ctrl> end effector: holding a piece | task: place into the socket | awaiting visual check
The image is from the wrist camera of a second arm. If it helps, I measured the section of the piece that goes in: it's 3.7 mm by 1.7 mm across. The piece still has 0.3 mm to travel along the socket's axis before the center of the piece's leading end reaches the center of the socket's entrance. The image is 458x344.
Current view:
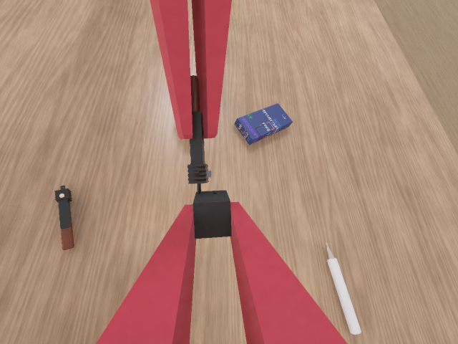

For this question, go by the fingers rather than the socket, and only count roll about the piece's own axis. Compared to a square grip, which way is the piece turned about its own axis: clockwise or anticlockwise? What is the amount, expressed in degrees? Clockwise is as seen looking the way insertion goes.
Hard to tell from this view: somewhere between 53° clockwise and 11° anticlockwise. I'd look again from closer, or from another side.
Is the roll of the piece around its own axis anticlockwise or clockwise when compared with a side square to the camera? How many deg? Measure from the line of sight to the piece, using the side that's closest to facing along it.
Hard to tell from this view: somewhere between 58° clockwise and 6° anticlockwise. I'd look again from closer, or from another side.
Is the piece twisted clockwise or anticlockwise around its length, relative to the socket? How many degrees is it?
Can't tell exactly from this view: somewhere between 31° clockwise and 32° anticlockwise. A closer look or another angle would help.
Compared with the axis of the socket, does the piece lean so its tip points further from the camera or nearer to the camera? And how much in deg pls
Nearer, 6°
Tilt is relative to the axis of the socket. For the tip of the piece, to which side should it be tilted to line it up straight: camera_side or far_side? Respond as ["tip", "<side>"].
["tip", "far_side"]
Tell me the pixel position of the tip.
(199, 193)
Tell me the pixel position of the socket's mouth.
(215, 193)
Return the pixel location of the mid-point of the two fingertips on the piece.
(197, 138)
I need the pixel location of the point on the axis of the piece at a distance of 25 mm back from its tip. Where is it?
(197, 143)
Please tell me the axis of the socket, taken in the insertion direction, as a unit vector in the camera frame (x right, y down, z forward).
[0.03, 0.99, 0.13]
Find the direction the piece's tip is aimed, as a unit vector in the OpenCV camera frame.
[0.04, 1.00, 0.02]
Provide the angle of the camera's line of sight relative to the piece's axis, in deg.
84°
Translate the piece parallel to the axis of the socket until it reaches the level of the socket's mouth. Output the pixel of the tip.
(199, 193)
